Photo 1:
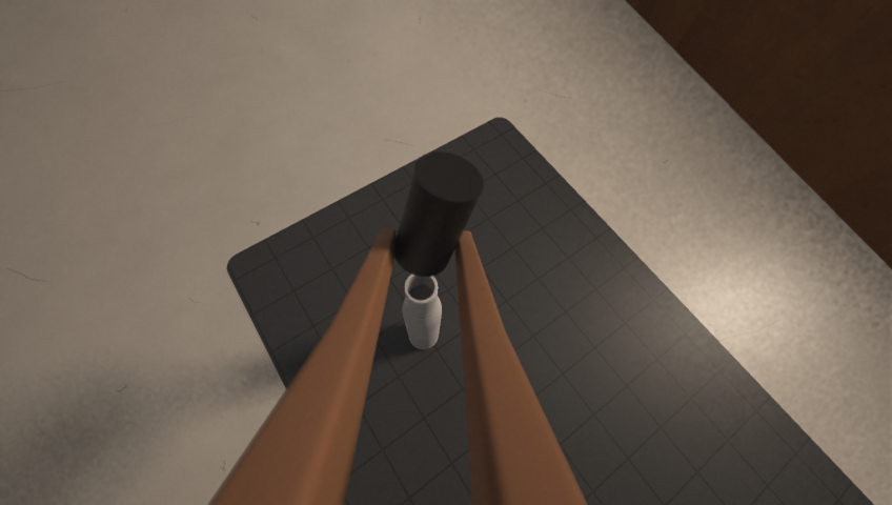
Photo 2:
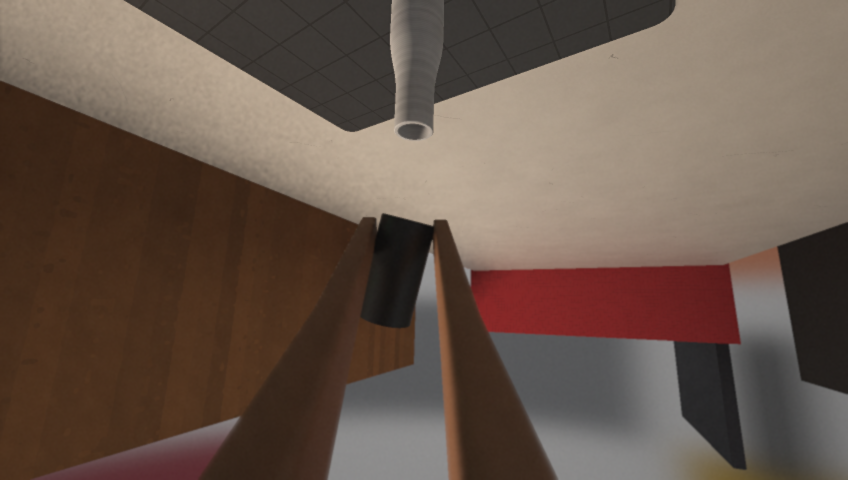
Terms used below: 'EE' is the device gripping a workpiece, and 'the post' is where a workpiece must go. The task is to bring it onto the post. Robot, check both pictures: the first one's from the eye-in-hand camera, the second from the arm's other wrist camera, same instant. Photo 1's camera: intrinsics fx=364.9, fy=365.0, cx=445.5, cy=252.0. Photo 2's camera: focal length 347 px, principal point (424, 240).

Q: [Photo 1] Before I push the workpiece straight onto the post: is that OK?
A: Not yet. Swing the workpiece's tail end 13.6° to the left and 13.1° nearer to the camera, pivoting on its leading end. Shift the workpiece 1 mm to the left and 1 mm nearer to the camera. Then push it straight on.

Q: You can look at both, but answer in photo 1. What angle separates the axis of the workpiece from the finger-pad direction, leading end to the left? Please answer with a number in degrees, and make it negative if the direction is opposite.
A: 12.5
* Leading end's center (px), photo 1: (421, 253)
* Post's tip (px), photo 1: (420, 286)
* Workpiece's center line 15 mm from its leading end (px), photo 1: (434, 217)
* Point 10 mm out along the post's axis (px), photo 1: (420, 277)
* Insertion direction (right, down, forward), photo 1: [-0.05, 0.40, 0.92]
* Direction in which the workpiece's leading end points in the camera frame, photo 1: [-0.26, 0.59, 0.77]
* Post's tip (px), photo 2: (413, 132)
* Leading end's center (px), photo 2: (408, 219)
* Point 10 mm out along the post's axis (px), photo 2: (412, 164)
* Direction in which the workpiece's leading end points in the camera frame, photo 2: [0.25, -0.97, -0.04]
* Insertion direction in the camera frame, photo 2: [0.02, -0.98, 0.20]
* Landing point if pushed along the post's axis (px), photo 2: (411, 133)
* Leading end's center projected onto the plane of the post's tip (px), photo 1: (422, 283)

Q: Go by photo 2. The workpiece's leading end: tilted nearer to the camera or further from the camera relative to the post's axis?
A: Nearer
